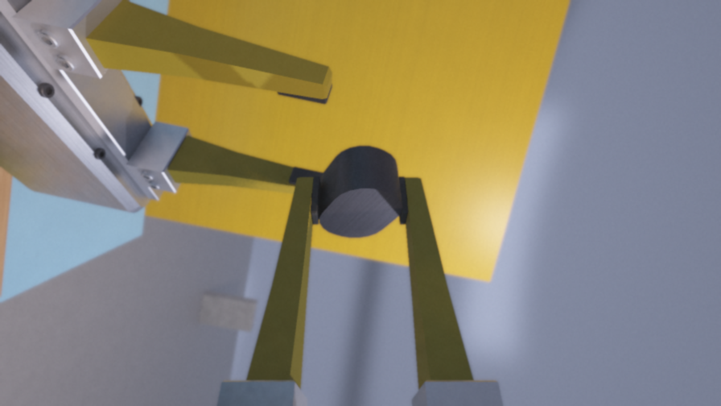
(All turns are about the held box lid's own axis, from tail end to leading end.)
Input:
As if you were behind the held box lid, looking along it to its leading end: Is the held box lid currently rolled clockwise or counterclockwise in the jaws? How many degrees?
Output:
30.3 degrees clockwise
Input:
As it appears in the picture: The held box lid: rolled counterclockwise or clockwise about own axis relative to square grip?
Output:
clockwise
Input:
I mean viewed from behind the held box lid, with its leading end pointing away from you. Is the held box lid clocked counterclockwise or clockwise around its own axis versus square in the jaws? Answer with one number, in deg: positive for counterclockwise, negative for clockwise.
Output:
-30.3
